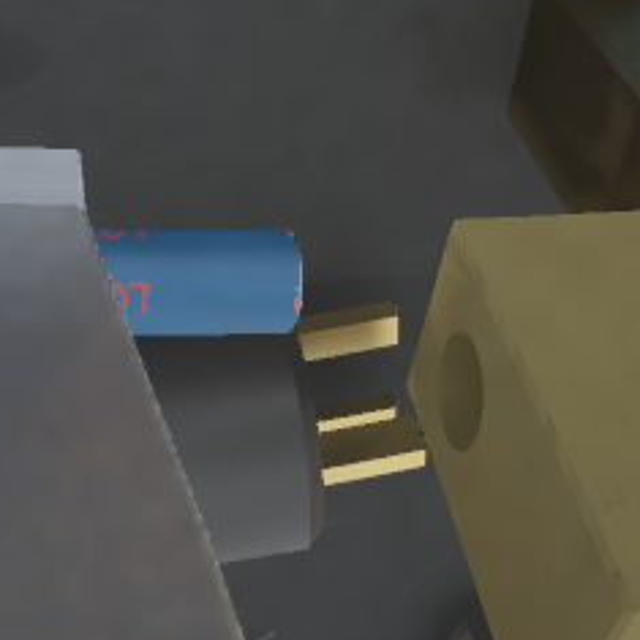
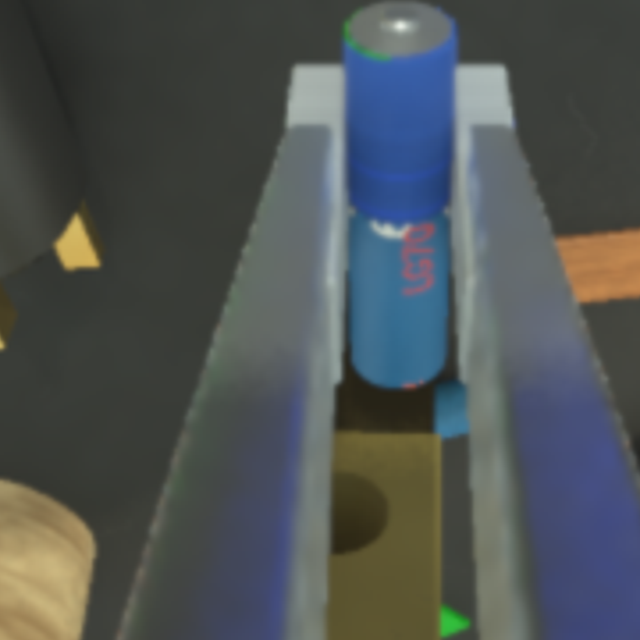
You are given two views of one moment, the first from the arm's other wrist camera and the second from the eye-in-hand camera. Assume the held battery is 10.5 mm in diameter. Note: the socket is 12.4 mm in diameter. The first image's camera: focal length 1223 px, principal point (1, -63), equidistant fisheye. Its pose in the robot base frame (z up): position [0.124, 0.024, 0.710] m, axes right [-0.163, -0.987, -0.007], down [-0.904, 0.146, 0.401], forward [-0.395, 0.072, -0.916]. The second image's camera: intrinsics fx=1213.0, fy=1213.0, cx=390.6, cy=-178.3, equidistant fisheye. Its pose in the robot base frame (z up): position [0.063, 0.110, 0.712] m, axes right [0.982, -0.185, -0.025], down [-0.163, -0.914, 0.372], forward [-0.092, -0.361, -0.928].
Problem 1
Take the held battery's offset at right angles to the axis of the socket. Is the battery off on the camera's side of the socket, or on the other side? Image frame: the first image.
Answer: the other side
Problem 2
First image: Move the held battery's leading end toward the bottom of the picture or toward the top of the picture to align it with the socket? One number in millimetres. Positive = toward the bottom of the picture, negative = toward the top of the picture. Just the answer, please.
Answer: 12.0
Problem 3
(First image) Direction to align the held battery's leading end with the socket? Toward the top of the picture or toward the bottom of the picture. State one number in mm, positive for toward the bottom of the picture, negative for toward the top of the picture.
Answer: 12.0
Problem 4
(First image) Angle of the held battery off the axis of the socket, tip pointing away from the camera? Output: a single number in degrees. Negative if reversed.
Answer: 0
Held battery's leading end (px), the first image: (290, 280)
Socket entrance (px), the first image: (459, 391)
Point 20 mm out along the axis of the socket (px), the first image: (266, 401)
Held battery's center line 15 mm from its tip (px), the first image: (142, 282)
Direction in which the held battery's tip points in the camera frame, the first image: [1.00, 0.02, 0.00]
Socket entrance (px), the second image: (335, 511)
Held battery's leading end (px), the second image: (398, 356)
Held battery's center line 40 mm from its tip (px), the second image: (400, 63)
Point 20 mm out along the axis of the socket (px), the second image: (329, 403)
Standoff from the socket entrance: 16.9 mm
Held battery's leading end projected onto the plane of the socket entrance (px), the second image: (397, 447)
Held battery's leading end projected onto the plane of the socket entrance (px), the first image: (447, 275)
